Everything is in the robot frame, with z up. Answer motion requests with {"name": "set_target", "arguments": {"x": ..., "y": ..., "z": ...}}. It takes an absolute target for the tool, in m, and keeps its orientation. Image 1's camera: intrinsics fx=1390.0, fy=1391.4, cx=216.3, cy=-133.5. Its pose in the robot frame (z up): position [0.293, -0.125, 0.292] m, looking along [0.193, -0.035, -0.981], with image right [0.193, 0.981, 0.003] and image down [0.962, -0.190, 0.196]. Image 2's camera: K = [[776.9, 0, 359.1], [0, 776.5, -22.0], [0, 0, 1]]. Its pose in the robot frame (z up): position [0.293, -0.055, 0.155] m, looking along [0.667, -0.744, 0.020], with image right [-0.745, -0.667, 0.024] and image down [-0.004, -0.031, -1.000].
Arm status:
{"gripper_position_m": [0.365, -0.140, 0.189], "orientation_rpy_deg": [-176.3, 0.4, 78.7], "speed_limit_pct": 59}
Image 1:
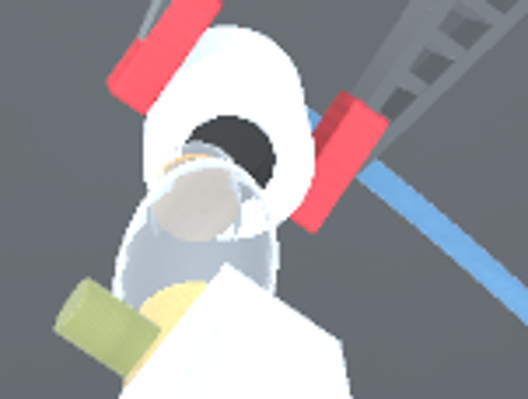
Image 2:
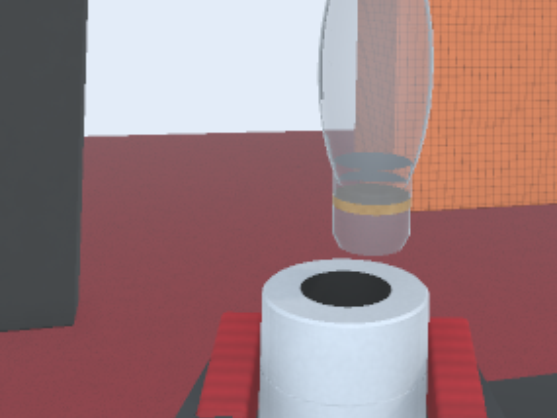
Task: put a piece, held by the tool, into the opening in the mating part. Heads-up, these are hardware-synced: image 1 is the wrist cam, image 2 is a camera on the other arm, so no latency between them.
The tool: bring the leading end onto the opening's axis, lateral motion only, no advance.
{"name": "set_target", "arguments": {"x": 0.366, "y": -0.136, "z": 0.189}}
